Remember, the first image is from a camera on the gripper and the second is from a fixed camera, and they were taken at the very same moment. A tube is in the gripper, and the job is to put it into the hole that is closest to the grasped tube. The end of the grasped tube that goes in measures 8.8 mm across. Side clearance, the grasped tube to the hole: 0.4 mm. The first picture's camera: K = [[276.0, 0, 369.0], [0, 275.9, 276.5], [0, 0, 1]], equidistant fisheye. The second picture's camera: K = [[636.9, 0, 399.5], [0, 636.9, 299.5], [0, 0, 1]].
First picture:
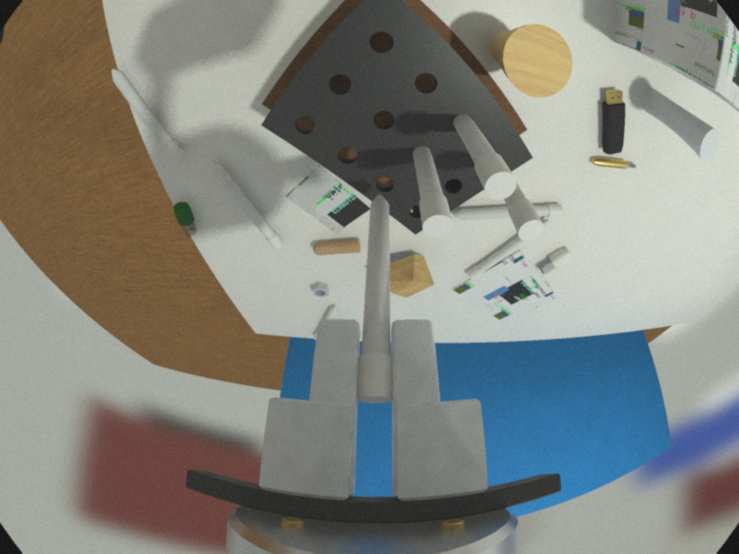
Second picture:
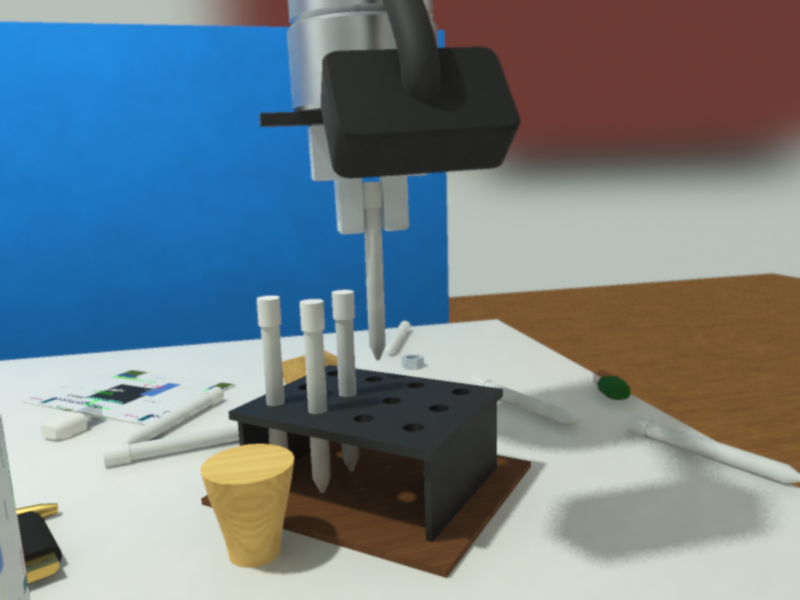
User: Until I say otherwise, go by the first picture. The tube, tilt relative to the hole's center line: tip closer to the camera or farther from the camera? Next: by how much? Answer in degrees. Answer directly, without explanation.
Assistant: 0°
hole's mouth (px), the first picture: x=385, y=184
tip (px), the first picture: x=379, y=196
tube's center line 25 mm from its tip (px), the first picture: x=379, y=230
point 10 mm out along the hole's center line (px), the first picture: x=385, y=196
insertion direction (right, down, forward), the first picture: [0.04, -0.80, 0.60]
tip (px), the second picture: x=378, y=359
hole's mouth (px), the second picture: x=373, y=379
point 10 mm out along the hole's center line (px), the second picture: x=373, y=361
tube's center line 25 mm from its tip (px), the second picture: x=376, y=314
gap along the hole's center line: 10.6 mm
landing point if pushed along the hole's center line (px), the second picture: x=378, y=378
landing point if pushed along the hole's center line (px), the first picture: x=380, y=184
